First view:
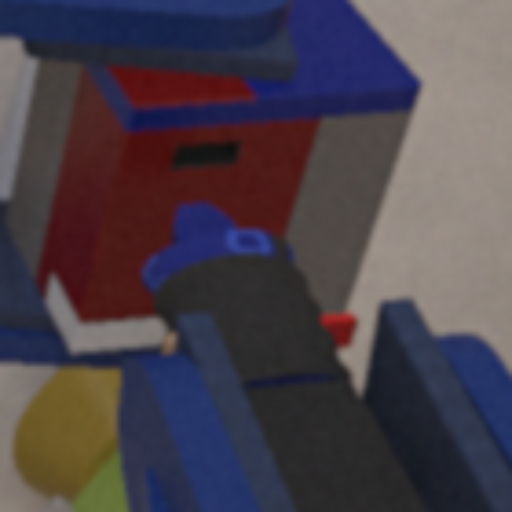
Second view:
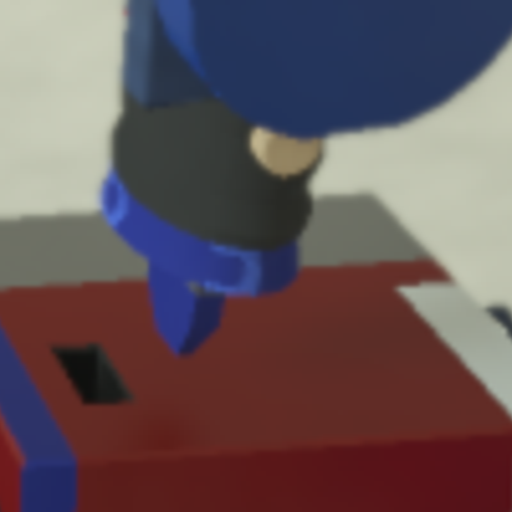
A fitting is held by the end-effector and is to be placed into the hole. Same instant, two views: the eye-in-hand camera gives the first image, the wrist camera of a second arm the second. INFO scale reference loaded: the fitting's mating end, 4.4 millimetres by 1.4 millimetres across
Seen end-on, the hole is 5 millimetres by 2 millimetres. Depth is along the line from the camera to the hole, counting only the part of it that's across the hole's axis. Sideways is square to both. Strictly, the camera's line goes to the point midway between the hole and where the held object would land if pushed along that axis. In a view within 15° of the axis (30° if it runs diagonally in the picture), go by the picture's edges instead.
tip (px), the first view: (192, 207)
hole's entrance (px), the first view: (206, 155)
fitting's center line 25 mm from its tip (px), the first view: (316, 494)
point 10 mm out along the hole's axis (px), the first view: (267, 244)
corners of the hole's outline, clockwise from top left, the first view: (178, 146), (240, 142), (235, 163), (172, 167)
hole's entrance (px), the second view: (92, 373)
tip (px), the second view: (174, 342)
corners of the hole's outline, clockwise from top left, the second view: (54, 348), (97, 345), (131, 400), (87, 403)
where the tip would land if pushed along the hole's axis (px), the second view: (172, 383)
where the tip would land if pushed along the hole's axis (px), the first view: (181, 189)
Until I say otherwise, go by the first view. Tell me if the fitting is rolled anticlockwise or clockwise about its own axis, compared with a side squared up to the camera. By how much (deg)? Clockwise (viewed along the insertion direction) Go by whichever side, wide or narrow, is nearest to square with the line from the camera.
clockwise, 23 degrees
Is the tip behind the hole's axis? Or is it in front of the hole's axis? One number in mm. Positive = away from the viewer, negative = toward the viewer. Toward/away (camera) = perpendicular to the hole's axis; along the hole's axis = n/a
+1.7
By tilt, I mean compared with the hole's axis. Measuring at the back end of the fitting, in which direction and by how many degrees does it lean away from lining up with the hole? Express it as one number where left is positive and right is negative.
+8°
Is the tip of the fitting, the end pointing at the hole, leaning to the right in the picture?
Yes
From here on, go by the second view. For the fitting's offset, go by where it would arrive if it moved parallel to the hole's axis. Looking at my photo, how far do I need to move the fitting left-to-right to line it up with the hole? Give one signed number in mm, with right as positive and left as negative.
-3.4 mm
